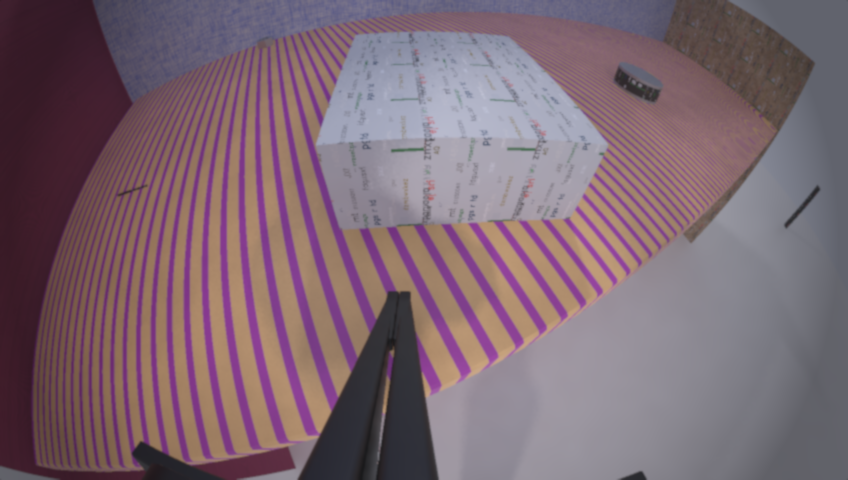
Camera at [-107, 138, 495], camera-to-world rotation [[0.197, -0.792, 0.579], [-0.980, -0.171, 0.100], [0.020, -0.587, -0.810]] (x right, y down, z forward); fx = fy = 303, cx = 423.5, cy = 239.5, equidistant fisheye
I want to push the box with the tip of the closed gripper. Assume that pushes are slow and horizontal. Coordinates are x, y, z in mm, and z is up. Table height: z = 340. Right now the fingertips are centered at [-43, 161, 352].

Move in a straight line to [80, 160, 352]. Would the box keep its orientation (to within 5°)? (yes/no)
yes
